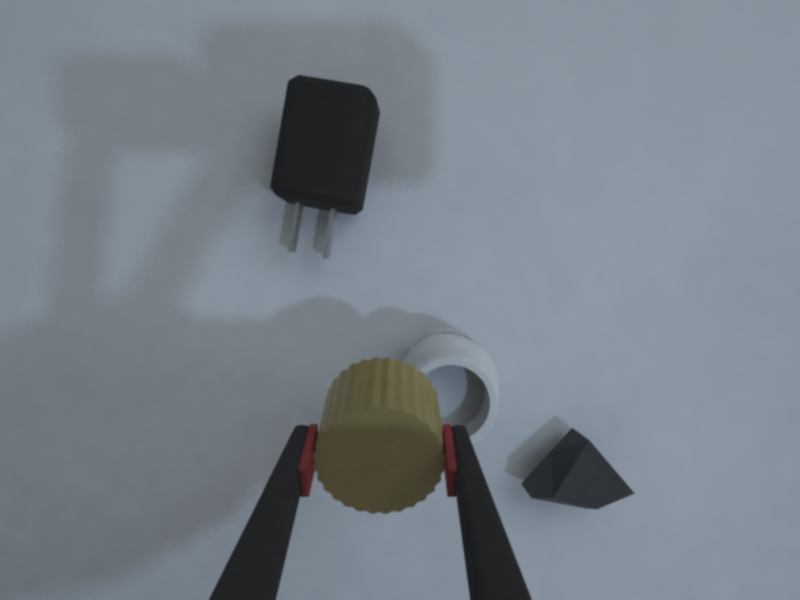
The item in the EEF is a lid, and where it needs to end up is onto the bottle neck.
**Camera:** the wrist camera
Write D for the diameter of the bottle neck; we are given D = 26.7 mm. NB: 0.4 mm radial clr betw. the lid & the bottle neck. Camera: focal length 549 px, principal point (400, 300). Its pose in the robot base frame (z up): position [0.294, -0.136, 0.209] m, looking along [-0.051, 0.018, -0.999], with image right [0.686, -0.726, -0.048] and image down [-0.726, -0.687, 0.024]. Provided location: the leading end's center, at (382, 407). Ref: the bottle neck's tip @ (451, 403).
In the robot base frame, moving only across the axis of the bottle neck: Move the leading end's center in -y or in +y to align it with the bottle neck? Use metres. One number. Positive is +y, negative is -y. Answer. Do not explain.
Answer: -0.0140
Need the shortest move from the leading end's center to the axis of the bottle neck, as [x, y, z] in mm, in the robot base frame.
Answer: [13.3, -14.0, 0.0]
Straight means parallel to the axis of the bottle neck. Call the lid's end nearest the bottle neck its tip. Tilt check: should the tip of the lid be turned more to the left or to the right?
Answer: right
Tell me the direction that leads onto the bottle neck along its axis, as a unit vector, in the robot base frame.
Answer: [0.00, 0.00, -1.00]
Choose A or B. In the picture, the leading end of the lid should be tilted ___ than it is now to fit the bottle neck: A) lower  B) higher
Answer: A
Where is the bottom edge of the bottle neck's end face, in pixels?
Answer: (451, 447)
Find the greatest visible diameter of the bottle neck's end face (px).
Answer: 90
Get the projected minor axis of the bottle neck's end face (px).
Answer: 88
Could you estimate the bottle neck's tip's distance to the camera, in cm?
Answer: 16.0 cm
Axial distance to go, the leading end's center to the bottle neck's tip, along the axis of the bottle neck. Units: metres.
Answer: Unclear when looking along the axis: roughly 0.0000 to 0.0100 m. A side view would settle it.
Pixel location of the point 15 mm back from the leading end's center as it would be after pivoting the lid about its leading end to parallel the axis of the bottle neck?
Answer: (377, 420)
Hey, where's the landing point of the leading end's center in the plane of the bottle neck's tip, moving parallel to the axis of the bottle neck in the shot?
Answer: (383, 402)
